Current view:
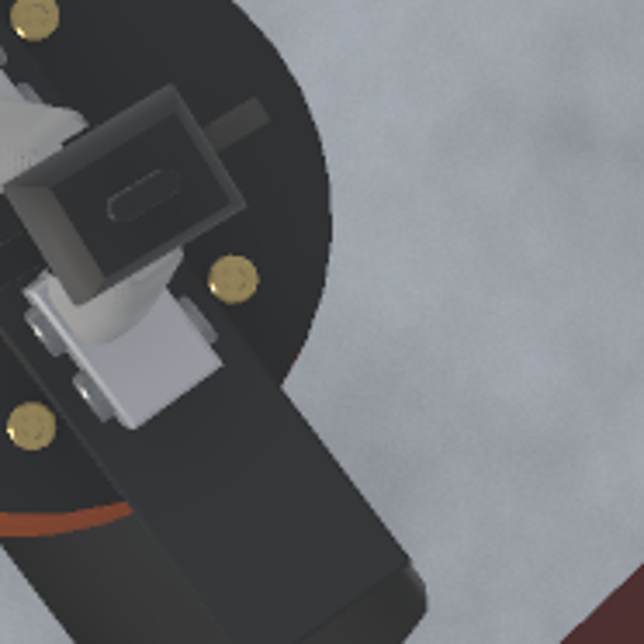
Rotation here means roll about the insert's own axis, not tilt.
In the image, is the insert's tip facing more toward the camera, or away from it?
Toward
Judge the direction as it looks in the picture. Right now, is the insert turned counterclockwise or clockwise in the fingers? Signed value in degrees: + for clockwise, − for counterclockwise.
5
